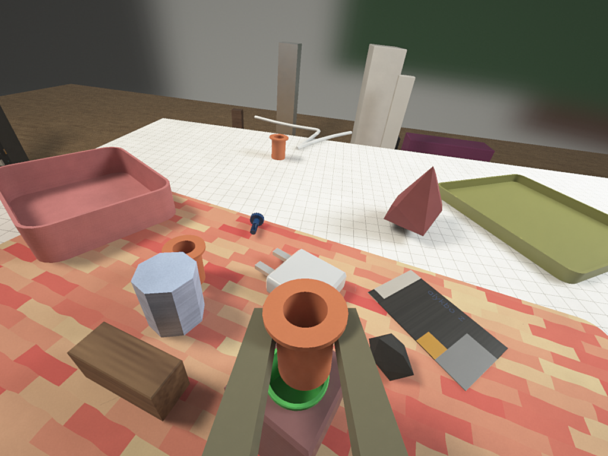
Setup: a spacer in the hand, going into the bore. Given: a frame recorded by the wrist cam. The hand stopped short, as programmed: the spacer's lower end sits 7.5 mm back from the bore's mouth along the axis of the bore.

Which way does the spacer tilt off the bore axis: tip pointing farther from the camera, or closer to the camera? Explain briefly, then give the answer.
If it were straight, the spacer would be seen about 28° from end-on
It's seen about 30° from end-on
Its tail end leans 30 - 28 = 2° farther from the camera, so its tip points closer to the camera
Answer: Closer
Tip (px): x=304, y=362
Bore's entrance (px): x=296, y=371
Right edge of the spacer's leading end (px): x=331, y=366
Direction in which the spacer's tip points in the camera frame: [-0.01, 0.84, 0.54]
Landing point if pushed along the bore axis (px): x=303, y=371
